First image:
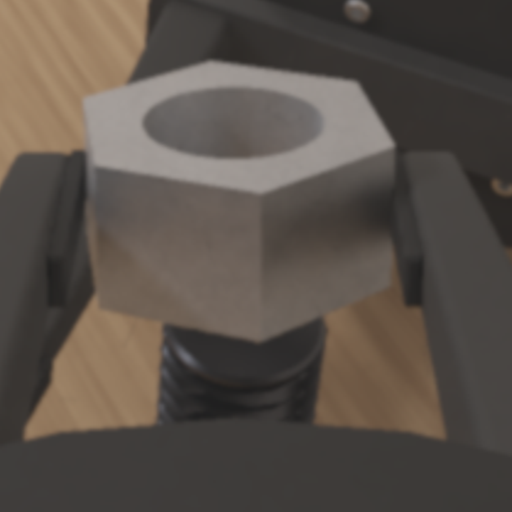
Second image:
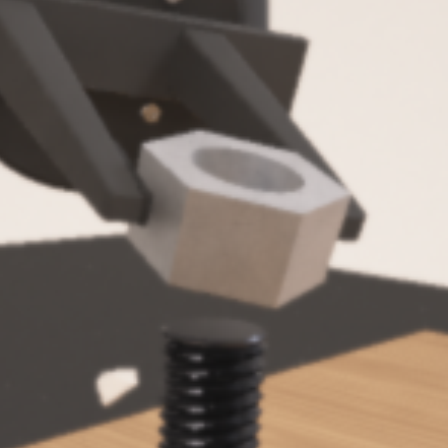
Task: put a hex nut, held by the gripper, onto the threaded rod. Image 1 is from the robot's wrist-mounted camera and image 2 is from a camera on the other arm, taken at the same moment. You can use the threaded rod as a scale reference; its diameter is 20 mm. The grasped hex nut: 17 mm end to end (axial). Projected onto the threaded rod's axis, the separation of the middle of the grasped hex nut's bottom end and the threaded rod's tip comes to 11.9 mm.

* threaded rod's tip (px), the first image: [245, 318]
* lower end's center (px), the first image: [233, 259]
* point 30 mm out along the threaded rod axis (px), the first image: [266, 124]
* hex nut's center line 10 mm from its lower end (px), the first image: [233, 179]
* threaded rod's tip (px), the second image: [215, 328]
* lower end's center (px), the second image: [225, 260]
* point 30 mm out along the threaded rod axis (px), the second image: [224, 156]
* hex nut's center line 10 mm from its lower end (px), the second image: [238, 208]
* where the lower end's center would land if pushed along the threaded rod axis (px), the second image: [221, 324]
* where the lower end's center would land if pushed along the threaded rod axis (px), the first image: [226, 333]
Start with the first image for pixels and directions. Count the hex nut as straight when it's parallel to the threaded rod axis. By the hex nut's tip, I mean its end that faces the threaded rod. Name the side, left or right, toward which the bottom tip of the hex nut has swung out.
right
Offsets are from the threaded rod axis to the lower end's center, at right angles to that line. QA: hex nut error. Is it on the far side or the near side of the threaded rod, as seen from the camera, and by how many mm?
Near side, 2.6 mm
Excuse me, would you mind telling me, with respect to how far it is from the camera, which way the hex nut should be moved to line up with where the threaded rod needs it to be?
Farther from the camera
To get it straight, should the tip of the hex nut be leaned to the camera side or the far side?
Lean it 16.5° to the far side.
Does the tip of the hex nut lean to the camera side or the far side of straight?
It leans to the camera side, by 16.5°.
